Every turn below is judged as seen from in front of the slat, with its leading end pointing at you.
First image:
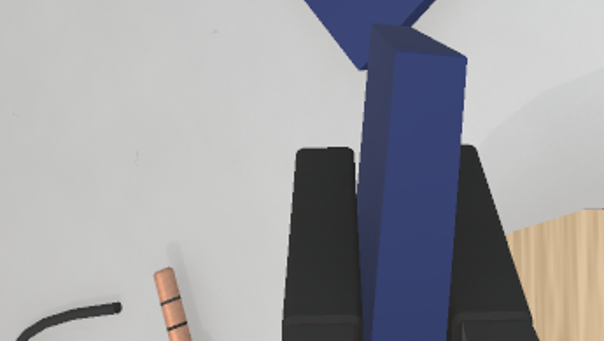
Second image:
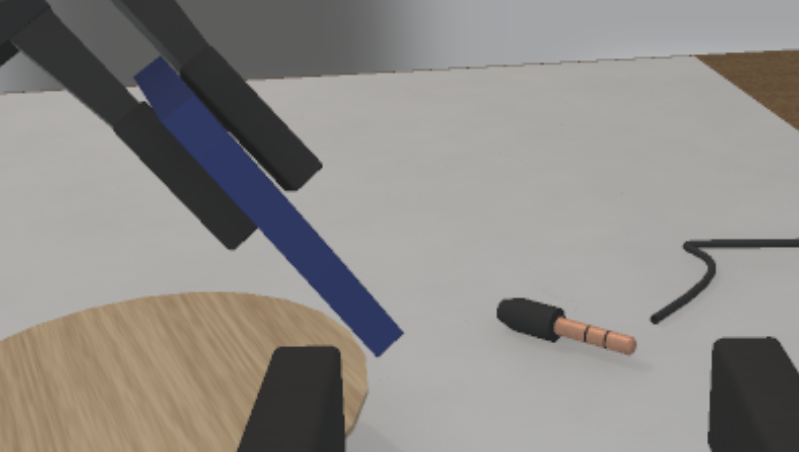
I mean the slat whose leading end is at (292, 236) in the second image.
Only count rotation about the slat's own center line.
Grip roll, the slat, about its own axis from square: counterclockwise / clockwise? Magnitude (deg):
0°
